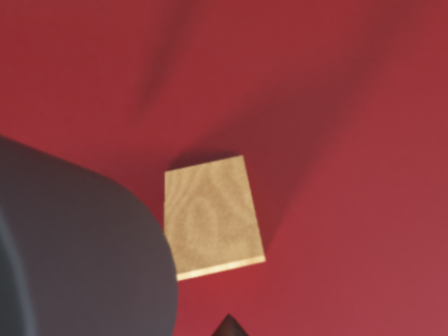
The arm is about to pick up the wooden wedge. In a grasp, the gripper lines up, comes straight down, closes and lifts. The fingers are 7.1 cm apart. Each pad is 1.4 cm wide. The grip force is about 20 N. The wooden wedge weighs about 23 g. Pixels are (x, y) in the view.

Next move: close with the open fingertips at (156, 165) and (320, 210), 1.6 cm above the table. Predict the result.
It slips out as the fingers close.
